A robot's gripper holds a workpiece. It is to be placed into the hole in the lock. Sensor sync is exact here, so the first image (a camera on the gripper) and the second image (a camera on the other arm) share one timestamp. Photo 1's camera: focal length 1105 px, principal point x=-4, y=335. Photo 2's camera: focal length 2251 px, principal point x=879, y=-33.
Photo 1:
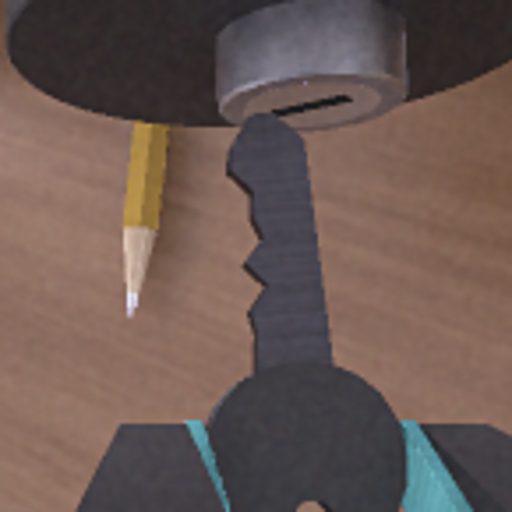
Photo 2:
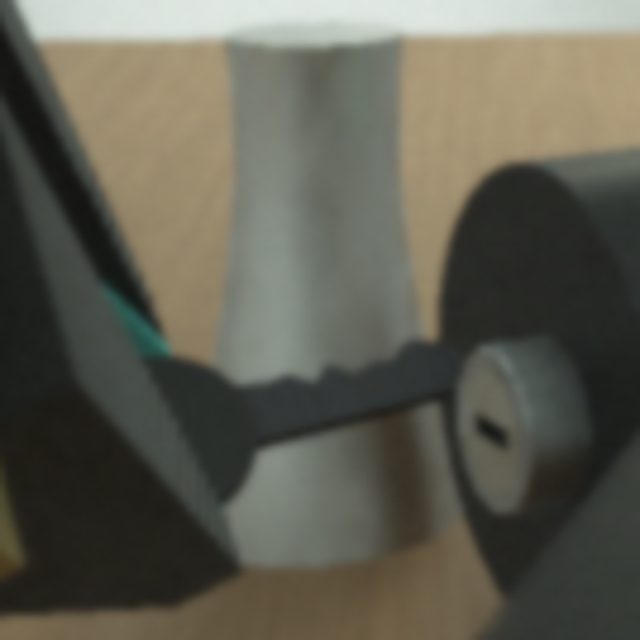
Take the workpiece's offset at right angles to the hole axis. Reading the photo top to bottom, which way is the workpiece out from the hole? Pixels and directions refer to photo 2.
Toward the top

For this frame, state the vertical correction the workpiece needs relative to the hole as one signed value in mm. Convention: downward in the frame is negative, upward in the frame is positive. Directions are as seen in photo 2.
-8 mm

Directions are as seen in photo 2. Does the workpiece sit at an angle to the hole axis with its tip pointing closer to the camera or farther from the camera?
Farther

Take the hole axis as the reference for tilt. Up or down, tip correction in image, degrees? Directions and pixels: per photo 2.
Down 5°

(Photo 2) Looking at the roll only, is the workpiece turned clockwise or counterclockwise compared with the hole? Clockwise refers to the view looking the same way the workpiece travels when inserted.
Clockwise
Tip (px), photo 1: x=259, y=116
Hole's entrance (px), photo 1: x=311, y=105
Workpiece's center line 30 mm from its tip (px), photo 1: x=297, y=423
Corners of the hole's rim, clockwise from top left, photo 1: x=268, y=110, x=345, y=93, x=354, y=100, x=279, y=116
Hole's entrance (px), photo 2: x=491, y=431
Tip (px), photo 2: x=459, y=360
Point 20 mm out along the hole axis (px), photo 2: x=317, y=464
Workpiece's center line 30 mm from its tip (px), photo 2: x=195, y=429
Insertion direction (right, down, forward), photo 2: [0.82, -0.06, 0.57]
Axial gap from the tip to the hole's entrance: 3 mm
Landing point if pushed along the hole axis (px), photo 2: x=483, y=356
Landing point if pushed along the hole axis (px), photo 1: x=258, y=88

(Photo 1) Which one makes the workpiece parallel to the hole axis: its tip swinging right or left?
Right

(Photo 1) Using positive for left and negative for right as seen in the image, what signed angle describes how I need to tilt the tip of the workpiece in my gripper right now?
-5°
